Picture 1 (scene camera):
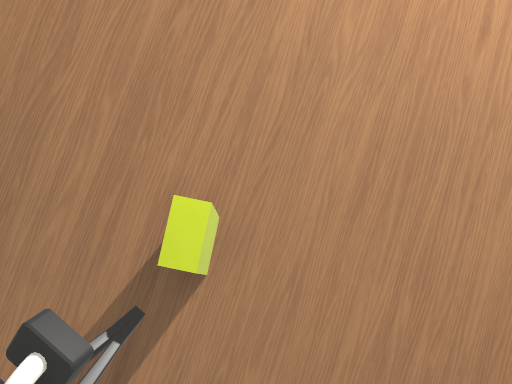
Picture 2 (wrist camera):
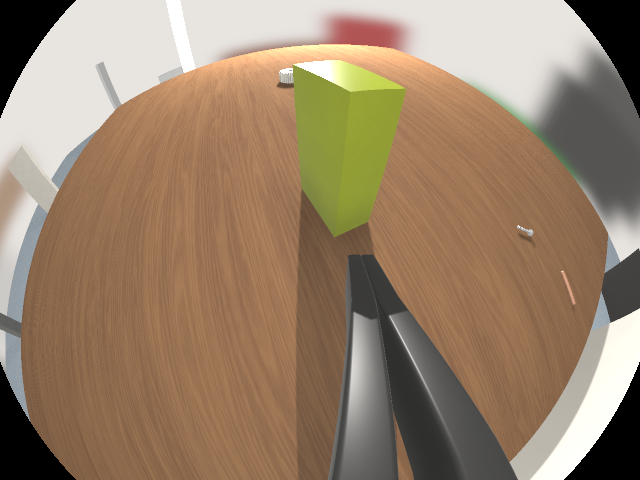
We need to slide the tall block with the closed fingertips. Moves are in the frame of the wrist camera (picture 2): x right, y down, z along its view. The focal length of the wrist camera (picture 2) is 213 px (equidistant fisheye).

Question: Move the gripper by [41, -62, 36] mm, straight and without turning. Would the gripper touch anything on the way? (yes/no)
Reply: no
